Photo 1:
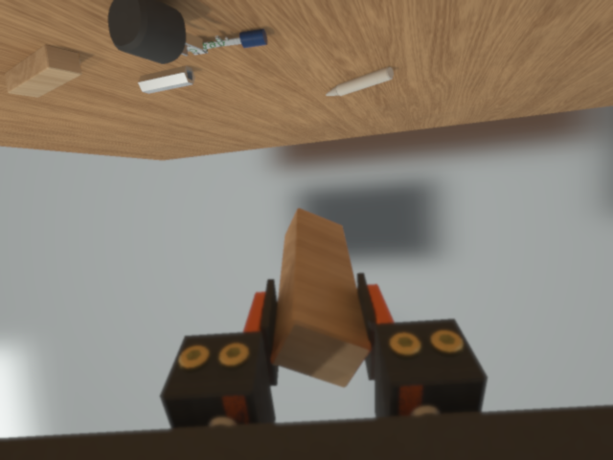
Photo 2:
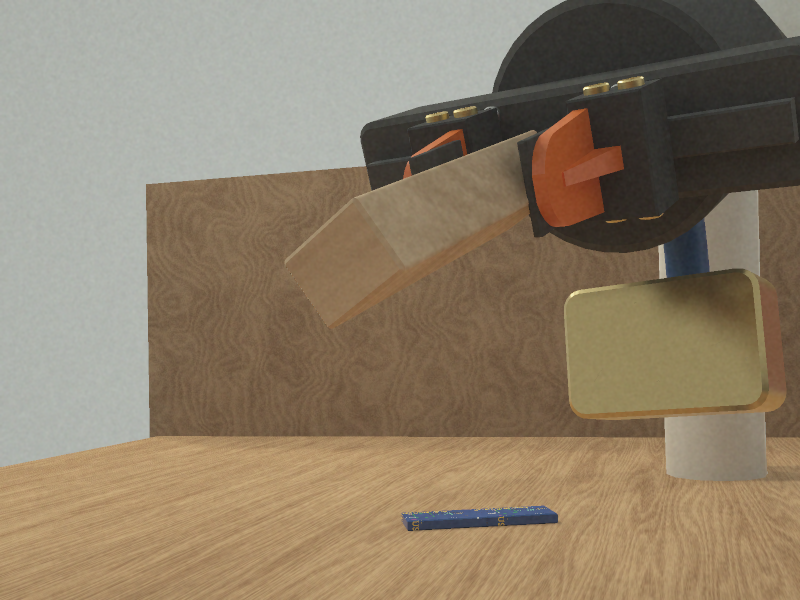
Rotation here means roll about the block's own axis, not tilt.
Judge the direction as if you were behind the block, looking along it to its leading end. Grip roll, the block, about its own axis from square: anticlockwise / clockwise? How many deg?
28 degrees clockwise

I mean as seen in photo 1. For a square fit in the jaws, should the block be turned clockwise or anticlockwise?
anticlockwise
